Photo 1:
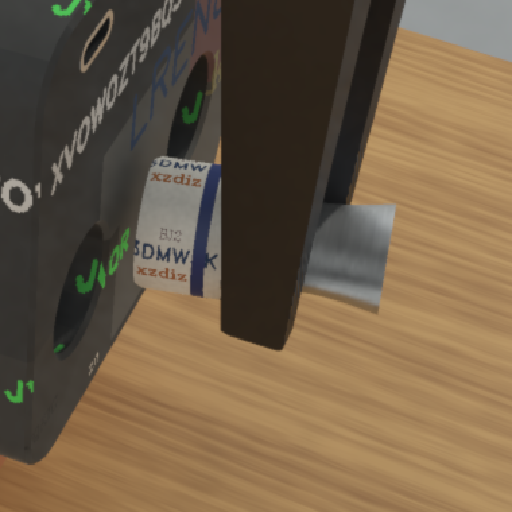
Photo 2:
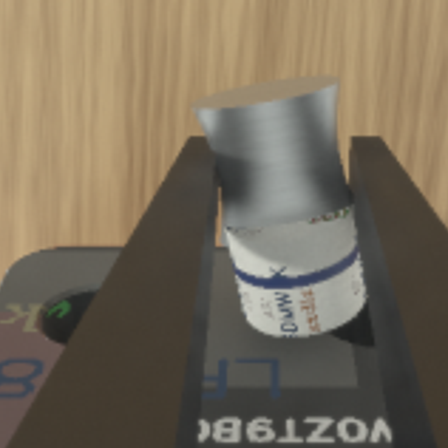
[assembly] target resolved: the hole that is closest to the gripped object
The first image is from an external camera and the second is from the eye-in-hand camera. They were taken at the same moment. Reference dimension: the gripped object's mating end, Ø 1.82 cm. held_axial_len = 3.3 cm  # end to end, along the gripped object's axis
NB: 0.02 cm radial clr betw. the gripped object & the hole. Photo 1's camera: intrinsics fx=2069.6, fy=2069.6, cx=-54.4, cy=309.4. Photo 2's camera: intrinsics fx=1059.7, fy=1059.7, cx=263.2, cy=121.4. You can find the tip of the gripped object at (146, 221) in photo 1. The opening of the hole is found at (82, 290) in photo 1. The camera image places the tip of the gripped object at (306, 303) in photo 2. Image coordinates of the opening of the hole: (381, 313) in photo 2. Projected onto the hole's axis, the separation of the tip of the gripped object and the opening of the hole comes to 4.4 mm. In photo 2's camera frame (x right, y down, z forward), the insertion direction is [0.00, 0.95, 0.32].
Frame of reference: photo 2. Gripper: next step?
Swing the gripped object's rear end 10 deg right and 2 deg farther from the camera, pivoting on its leading end. Move the gripped object 11 mm right and 6 mm farther from the camera. Then guide it straight in.
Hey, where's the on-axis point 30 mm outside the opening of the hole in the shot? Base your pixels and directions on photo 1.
(292, 357)
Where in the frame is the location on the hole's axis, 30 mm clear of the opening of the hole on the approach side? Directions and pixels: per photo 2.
(388, 125)
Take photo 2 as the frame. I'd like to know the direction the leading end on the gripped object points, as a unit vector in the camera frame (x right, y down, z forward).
[0.18, 0.92, 0.34]
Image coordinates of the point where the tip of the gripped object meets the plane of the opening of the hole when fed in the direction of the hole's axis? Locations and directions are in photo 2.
(305, 330)
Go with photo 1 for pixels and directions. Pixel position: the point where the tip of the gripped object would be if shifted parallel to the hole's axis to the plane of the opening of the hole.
(116, 212)
